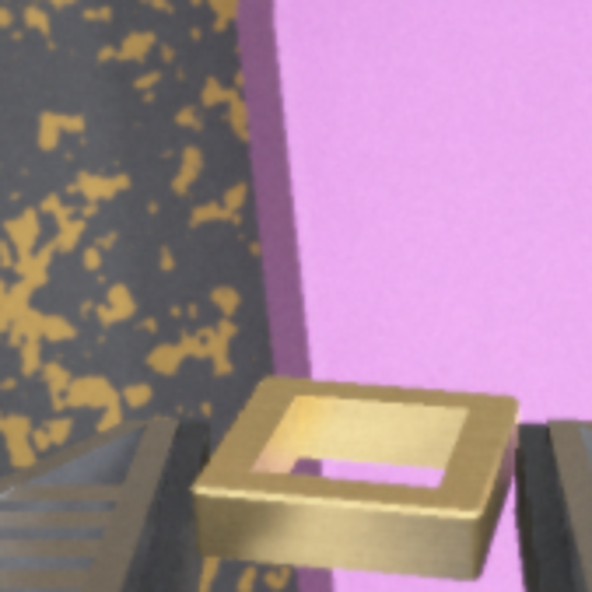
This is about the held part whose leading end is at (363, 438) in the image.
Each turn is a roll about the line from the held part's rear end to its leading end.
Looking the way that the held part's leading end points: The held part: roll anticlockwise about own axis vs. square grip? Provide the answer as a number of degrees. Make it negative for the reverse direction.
11.3
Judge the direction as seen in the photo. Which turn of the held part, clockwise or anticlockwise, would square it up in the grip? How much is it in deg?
anticlockwise, 11.3°
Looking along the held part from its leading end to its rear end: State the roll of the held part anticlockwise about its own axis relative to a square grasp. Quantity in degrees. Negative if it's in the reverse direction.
-11.3
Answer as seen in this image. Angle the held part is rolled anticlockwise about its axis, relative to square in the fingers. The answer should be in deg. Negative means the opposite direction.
-11.3
